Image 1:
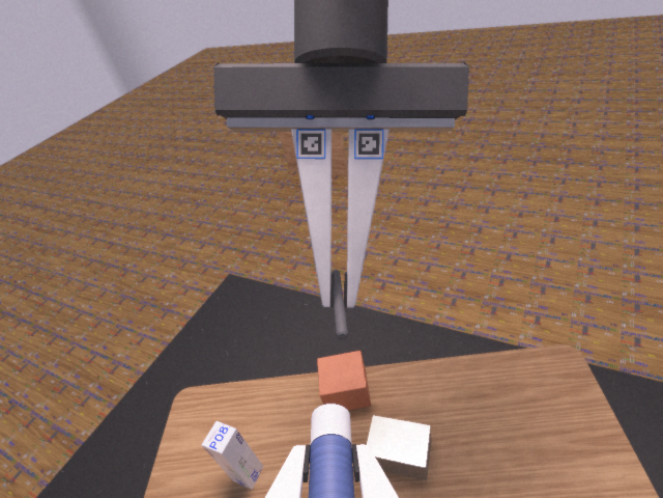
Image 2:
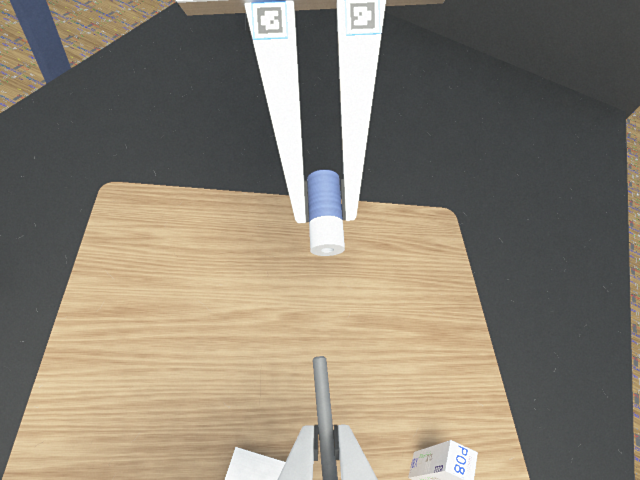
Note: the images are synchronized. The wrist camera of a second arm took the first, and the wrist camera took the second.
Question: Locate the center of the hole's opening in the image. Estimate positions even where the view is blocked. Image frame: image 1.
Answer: (330, 417)
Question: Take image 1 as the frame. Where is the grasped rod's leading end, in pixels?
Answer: (342, 336)
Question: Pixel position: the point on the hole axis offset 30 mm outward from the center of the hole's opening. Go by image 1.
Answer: (330, 367)
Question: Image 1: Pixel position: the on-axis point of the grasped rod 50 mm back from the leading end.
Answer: (336, 285)
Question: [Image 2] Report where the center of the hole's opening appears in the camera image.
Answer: (327, 250)
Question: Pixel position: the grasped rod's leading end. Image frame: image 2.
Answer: (319, 356)
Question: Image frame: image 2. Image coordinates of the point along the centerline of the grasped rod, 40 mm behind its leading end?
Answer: (328, 455)
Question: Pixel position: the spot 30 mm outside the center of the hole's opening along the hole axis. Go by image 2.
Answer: (331, 309)
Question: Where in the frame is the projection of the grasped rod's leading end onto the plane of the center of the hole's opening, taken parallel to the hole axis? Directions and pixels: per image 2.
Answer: (314, 249)
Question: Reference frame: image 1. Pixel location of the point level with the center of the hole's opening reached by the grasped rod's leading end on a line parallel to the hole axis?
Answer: (345, 414)
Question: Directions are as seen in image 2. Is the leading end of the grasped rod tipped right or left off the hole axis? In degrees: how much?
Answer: left, 2 degrees
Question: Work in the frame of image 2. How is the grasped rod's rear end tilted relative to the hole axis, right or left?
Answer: right
